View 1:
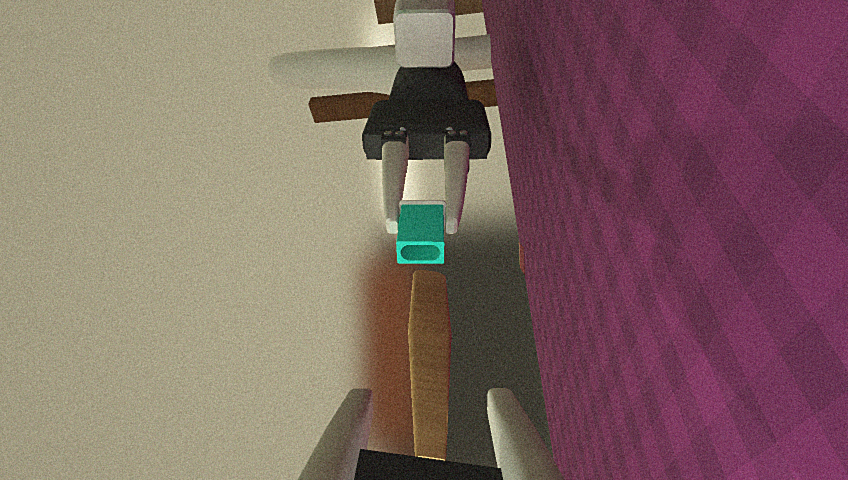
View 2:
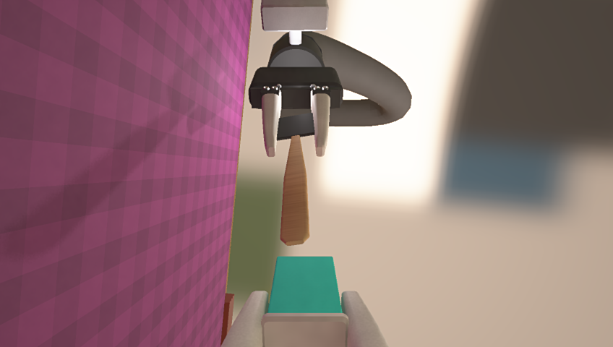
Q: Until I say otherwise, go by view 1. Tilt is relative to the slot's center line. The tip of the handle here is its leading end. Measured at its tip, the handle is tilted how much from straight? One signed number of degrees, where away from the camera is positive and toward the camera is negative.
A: +18°
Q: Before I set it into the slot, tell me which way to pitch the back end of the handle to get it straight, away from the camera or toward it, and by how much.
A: Away from the camera by 18°
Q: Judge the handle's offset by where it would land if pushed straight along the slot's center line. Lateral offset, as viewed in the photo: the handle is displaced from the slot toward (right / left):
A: Right
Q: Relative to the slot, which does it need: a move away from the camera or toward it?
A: away
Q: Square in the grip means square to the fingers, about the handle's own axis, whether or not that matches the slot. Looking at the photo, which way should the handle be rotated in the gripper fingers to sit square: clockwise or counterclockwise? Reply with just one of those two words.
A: counterclockwise
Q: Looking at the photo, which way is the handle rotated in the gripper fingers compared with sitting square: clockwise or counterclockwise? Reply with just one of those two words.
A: clockwise
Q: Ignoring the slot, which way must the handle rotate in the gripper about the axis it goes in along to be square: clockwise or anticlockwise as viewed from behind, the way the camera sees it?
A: anticlockwise
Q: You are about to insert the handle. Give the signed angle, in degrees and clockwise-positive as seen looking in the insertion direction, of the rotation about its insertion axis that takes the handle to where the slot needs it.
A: -9°
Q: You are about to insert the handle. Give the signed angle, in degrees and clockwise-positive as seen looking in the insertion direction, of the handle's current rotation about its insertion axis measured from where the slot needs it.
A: +9°
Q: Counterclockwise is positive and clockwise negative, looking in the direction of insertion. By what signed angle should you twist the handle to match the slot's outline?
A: +9°
